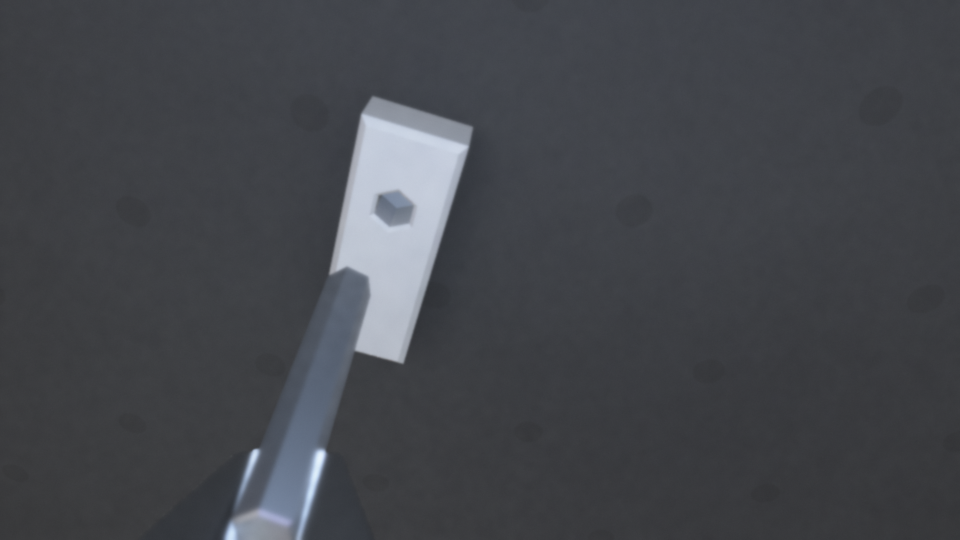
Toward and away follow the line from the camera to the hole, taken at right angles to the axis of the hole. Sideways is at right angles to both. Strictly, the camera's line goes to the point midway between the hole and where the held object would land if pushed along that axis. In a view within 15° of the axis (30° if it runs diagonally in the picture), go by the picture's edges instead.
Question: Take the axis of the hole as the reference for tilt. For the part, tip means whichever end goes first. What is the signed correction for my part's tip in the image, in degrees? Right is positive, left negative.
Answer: 2.1°
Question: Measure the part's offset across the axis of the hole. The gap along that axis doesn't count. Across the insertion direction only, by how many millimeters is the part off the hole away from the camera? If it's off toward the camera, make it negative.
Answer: +1.8 mm
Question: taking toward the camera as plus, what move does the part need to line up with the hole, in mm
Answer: +1.8 mm
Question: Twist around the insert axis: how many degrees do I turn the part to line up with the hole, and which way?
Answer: 15.7°, clockwise
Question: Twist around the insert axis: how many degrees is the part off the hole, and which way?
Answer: 15.7°, counterclockwise
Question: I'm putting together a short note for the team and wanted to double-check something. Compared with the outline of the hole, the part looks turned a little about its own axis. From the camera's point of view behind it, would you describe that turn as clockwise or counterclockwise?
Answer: Counterclockwise
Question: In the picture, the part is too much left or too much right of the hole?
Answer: Too much left
